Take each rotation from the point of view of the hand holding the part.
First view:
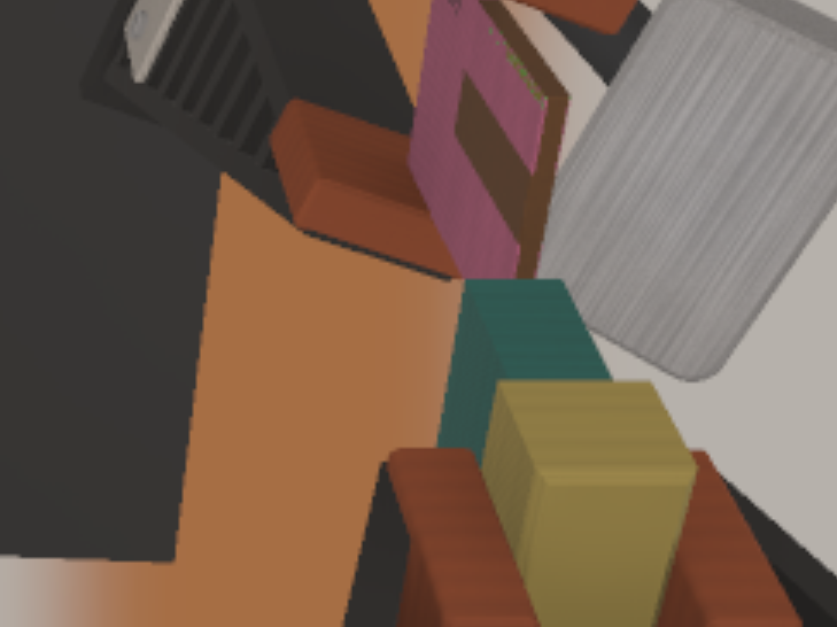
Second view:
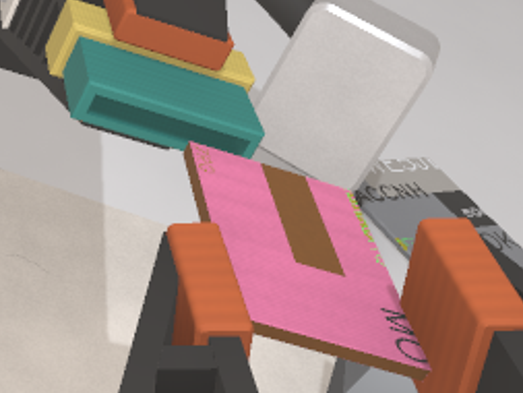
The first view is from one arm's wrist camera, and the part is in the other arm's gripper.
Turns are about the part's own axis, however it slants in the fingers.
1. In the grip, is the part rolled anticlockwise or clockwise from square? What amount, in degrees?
19.8° clockwise
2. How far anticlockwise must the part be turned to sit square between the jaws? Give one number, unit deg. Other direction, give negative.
19.8
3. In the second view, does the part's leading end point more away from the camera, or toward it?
away
